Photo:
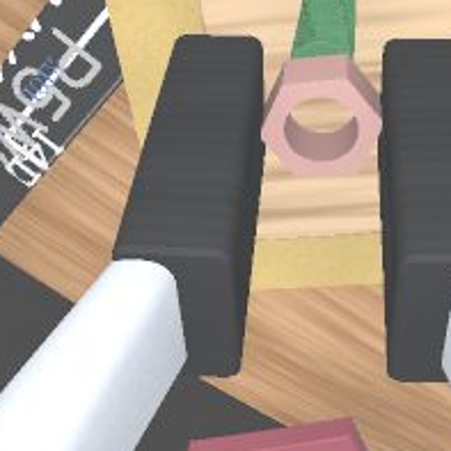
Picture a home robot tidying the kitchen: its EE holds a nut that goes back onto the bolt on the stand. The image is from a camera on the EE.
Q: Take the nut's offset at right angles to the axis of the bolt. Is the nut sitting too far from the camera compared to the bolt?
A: Yes

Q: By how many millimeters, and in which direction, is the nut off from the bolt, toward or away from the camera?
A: 3.9 mm away from the camera

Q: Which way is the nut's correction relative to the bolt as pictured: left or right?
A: Left

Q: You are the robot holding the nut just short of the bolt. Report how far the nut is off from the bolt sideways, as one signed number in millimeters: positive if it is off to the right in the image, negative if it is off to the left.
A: +0.7 mm

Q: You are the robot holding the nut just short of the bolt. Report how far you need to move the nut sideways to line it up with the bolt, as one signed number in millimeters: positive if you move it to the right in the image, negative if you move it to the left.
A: -0.7 mm
